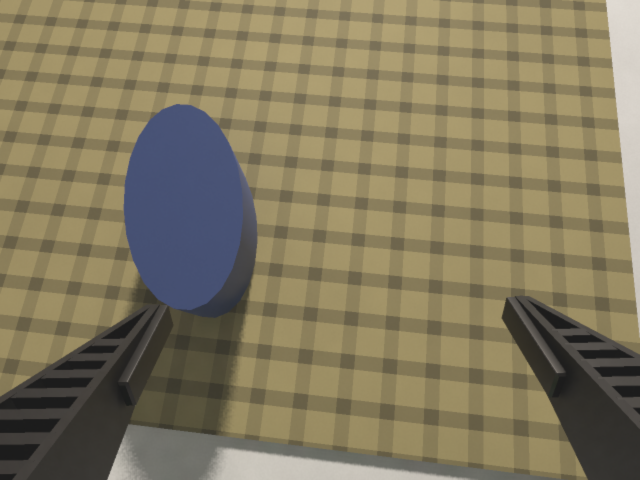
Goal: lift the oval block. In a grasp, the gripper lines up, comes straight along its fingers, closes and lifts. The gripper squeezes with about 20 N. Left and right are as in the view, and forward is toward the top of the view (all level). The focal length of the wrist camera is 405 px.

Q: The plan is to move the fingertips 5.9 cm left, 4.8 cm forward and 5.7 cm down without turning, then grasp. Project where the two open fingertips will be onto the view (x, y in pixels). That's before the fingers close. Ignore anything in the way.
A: (94, 214) and (293, 209)

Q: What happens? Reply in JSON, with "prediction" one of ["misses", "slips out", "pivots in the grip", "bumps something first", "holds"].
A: {"prediction": "holds"}

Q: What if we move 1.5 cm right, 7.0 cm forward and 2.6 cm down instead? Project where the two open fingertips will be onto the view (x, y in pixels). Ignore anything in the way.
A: (257, 127) and (491, 120)

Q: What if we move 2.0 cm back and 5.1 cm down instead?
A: (218, 383) and (451, 378)

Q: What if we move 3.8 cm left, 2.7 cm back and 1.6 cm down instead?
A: (47, 419) and (352, 413)

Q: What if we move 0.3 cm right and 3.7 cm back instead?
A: (170, 476) and (538, 470)

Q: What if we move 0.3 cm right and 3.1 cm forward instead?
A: (193, 202) and (501, 194)

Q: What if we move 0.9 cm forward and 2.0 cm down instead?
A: (198, 292) and (472, 285)

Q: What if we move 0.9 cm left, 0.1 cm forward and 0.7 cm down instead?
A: (150, 311) and (459, 304)
